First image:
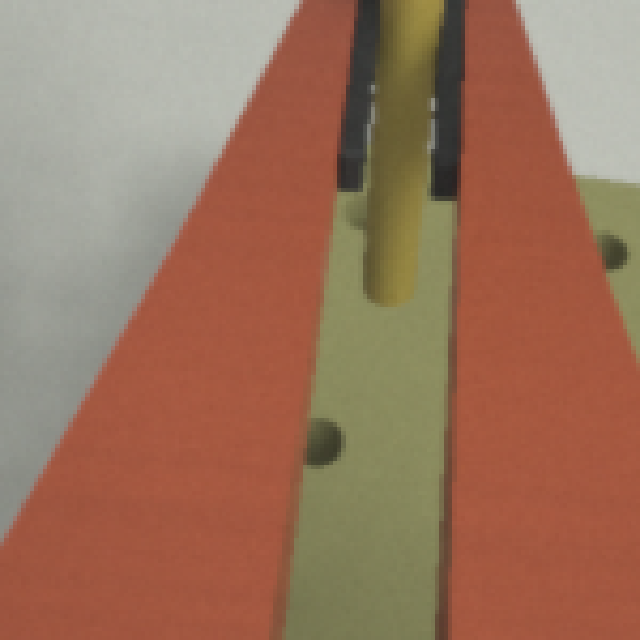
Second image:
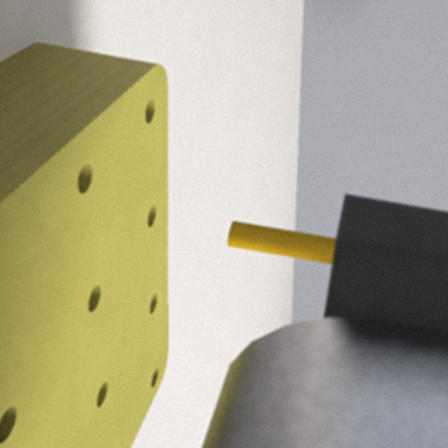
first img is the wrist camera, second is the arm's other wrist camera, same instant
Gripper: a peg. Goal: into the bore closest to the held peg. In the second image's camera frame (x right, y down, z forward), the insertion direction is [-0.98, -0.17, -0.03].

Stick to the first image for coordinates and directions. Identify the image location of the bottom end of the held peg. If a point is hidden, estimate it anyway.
(388,285)

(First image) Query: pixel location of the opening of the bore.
(316,441)

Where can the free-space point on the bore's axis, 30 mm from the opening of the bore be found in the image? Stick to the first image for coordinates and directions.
(323,281)

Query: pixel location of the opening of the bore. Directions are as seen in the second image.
(85,178)

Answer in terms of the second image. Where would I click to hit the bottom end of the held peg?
(231,233)

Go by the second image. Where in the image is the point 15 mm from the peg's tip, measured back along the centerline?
(297,245)

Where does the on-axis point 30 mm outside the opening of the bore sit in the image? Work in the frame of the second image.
(223,202)

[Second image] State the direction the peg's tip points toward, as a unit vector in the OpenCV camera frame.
[-0.98, -0.17, -0.03]

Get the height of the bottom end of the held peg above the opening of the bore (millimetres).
32.3

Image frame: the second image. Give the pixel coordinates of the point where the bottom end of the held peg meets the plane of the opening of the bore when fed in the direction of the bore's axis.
(85,208)

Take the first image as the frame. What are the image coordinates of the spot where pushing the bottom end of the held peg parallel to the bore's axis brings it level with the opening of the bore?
(374,458)

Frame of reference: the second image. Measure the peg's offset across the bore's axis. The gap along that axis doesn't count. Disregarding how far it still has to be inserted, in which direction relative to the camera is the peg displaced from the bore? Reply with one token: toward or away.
away

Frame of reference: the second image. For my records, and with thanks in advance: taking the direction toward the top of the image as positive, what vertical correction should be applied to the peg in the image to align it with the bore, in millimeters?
+6.4 mm
